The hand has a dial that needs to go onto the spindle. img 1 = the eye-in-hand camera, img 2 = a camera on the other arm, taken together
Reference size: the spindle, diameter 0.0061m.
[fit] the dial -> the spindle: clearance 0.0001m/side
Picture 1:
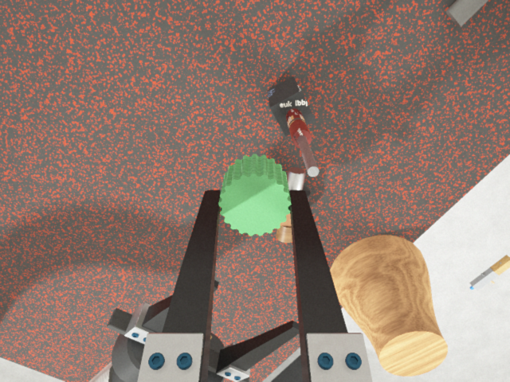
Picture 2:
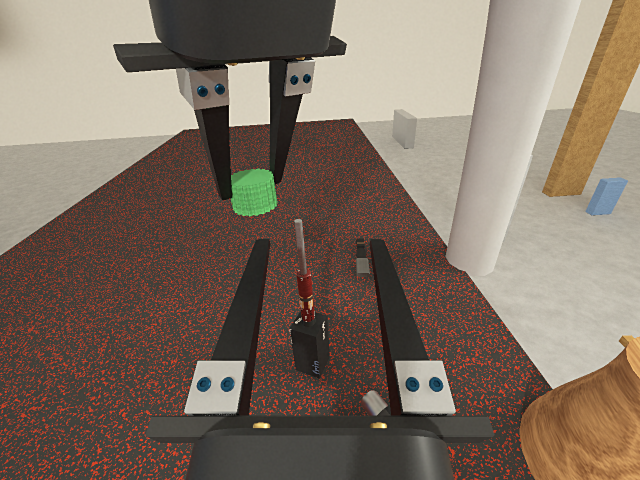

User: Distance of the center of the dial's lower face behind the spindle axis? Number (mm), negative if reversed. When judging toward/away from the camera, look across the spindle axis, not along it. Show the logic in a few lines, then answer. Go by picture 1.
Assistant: Picture 1: leading end at (255, 183), spindle at (313, 171)
Picture 2: leading end at (255, 205), spindle at (298, 220)
Let g be the gap along the axis, d the offset away from picture 1's camera, and s the offset to the right in picture 1
s ≈ -29.5 mm
In picture 1 it looks -3.6 mm out along the axis: 0.44 g + 0.88 d + 0.16 s = -3.6
In picture 2 it looks 13.4 mm out along the axis: 0.88 g - 0.35 d + 0.32 s = 13.4
Solving: g = 22.1 mm, d = -9.8 mm
=> -9.8

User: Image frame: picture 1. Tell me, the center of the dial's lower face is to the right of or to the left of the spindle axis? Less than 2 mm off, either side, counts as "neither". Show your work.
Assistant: Leading end at (255, 183), spindle at (313, 171)
Gap along the axis ≈ 22.1 mm
Pushed straight on, it lands at (255, 165)
Its miss has a component of 55.7 px to the left
Scale that way ≈ 1.89 px/mm
Offset = 55.7 / 1.89 = 29.5 mm
=> Left
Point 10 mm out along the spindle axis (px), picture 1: (316, 179)
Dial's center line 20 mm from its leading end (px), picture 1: (254, 204)
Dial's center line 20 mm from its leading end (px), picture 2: (250, 178)
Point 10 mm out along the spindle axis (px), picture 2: (296, 209)
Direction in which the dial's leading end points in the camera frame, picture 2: [0.06, 0.84, 0.55]
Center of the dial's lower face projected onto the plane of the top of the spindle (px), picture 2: (260, 232)
